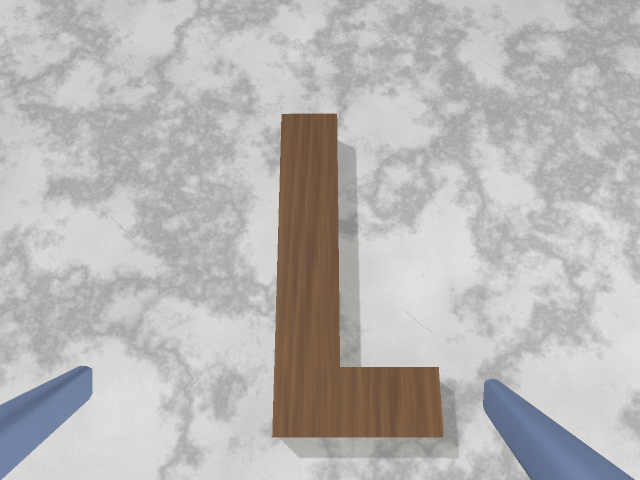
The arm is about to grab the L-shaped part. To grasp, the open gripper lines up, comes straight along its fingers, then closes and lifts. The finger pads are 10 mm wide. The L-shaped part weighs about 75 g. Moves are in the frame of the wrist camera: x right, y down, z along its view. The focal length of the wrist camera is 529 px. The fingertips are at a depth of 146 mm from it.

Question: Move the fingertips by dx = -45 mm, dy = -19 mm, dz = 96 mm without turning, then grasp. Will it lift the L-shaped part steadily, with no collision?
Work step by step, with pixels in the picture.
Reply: Open fingertips: [83, 283] and [318, 290]
Their height above the table: 13 mm
Way in: a finger hits the L-shaped part at [321, 305].
Answer: No.

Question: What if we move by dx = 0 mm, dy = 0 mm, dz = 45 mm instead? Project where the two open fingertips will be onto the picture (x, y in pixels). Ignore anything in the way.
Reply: [146, 347] and [444, 357]

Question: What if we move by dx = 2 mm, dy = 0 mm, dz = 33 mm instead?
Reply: [139, 355] and [458, 365]

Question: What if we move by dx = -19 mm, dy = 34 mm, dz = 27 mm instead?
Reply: [69, 463] and [399, 475]

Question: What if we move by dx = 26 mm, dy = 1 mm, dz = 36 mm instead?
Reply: [213, 357] and [527, 367]

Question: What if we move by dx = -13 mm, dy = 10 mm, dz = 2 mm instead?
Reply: [47, 414] and [433, 427]

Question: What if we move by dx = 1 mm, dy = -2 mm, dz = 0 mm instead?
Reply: [94, 373] and [485, 386]
